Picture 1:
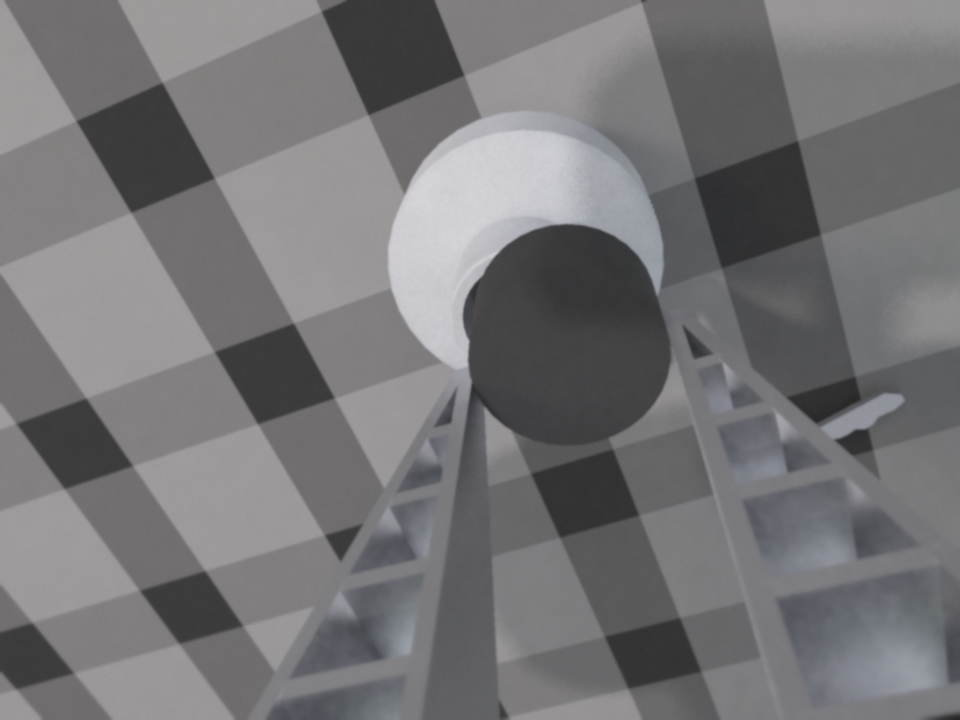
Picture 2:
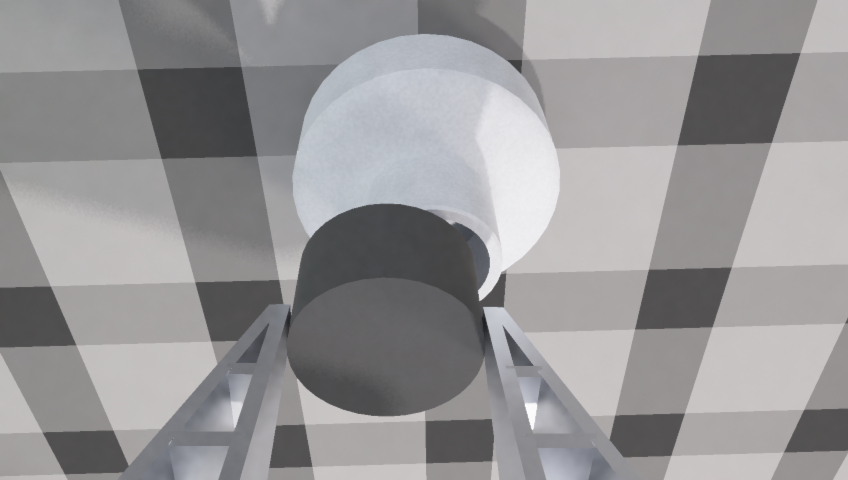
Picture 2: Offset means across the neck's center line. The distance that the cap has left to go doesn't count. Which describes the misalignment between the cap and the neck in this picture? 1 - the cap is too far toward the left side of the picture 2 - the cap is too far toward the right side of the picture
1

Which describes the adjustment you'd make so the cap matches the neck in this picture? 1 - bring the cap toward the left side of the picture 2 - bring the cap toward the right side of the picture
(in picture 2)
2

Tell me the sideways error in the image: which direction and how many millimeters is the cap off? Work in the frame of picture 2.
Left, 7.9 mm
